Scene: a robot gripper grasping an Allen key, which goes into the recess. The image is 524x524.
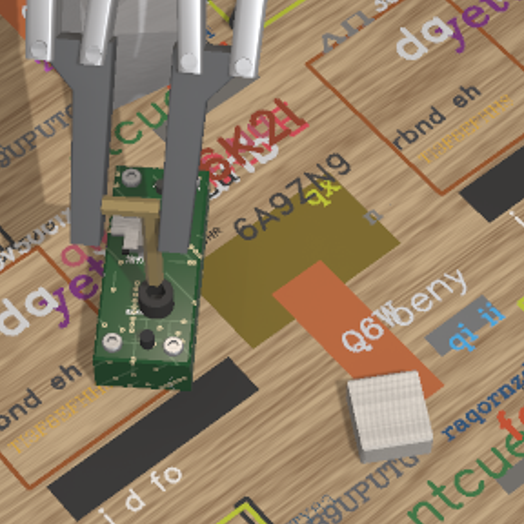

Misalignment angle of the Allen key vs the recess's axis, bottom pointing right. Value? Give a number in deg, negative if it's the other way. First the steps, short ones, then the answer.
Bottom at (154, 279)
30 mm back along its center line: (151, 224)
If it were straight, that would be at (150, 224)
The difference has a component of 0.2 px right
At about 3.5 px/mm, that's 0.2 / 3.5 = 0.1 mm
Its top leans asin(0.1 / 30) = 0° that way
So: 0

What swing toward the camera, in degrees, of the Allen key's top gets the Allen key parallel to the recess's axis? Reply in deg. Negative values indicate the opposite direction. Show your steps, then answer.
If it were straight, the Allen key would be seen about 32° from end-on
It's seen about 32° from end-on
Its top leans 32 - 32 = 0°
So: 0

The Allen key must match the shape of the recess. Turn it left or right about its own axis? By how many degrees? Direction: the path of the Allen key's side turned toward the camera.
Hard to tell from this view: somewhere between 19 deg left and 9 deg right. I'd look again from closer, or from another side.

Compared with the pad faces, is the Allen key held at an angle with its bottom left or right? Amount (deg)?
2 deg right

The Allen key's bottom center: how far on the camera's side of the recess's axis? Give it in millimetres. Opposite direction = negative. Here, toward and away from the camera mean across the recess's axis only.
0.0
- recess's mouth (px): (155, 291)
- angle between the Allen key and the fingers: 47 deg
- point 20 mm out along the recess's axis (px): (153, 255)
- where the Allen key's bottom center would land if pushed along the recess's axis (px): (155, 291)
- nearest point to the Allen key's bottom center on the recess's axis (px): (154, 279)
